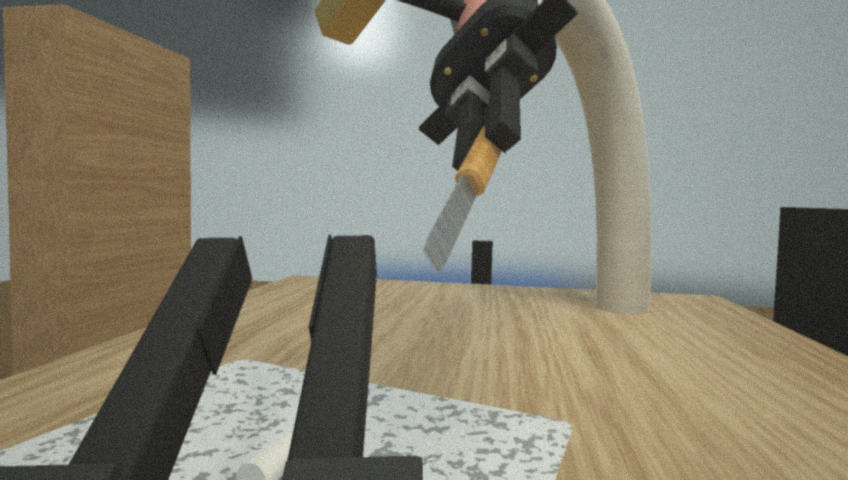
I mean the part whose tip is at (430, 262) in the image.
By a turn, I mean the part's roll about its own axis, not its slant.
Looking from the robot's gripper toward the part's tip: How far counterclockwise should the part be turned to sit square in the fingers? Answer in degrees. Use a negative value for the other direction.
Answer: -19

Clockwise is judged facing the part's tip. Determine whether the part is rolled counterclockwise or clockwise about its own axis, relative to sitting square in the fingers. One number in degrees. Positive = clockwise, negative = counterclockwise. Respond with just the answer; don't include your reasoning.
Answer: 19

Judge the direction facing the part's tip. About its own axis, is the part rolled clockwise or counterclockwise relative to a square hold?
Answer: clockwise

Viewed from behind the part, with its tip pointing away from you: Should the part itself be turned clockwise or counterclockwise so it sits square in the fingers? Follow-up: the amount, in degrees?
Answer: clockwise, 19°
